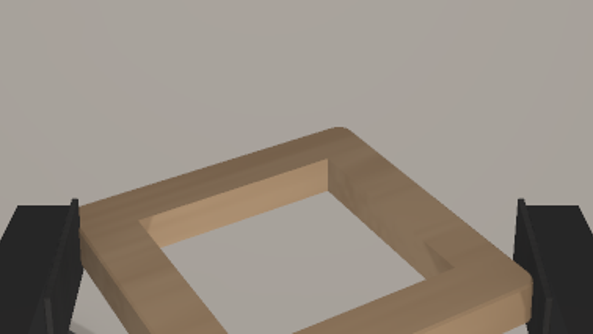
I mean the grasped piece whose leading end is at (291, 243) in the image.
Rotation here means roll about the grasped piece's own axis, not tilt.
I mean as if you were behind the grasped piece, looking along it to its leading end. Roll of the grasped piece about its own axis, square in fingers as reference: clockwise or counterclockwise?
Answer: Clockwise

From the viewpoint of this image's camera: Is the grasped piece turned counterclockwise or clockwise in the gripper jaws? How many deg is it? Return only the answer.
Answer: Counterclockwise, 31°
